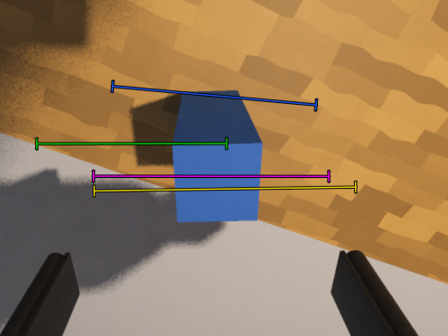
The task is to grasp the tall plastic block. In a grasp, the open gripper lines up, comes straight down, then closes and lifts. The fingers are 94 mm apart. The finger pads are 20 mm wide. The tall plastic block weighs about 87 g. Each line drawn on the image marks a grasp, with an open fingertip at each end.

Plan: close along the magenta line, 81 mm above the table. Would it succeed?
Yes
